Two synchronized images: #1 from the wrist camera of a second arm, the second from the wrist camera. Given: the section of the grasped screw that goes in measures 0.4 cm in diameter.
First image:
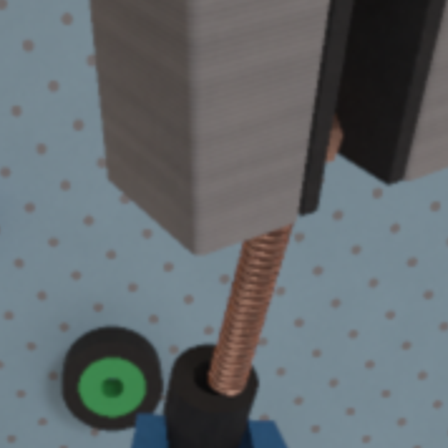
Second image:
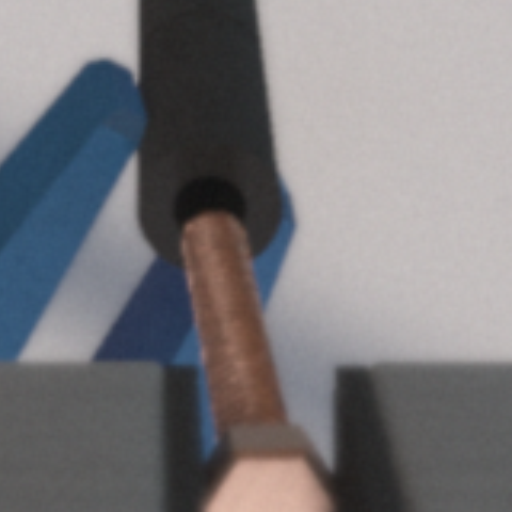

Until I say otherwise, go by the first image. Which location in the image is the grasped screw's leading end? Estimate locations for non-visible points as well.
(226, 381)

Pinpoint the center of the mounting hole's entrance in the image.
(214, 377)

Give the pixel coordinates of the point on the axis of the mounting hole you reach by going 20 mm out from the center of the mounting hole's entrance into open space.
(252, 236)

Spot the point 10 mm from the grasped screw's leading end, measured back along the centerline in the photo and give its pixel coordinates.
(246, 310)

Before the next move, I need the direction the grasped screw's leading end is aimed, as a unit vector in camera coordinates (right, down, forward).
[-0.08, 0.69, 0.72]

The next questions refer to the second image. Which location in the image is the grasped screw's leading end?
(213, 238)

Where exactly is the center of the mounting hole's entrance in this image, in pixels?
(209, 209)

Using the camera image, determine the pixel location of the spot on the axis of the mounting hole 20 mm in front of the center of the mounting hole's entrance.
(219, 384)

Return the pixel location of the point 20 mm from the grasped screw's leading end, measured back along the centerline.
(246, 397)

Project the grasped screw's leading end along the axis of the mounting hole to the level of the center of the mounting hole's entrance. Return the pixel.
(212, 231)

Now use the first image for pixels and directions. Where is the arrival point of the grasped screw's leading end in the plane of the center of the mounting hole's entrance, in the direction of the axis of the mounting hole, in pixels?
(225, 387)

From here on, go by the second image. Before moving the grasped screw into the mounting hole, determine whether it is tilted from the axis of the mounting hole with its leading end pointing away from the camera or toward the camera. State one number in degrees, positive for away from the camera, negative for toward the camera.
+3

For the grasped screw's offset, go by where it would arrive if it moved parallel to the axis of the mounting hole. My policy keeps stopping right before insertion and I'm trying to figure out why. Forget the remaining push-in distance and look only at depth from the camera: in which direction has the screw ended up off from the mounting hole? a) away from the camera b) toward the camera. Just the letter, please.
a

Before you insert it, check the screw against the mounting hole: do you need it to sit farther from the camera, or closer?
Closer

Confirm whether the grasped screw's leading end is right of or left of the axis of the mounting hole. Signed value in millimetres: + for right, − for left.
+0.1

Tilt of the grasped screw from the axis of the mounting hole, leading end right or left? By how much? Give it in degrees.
4° left

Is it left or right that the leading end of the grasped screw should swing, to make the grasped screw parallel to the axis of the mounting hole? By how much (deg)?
4° right
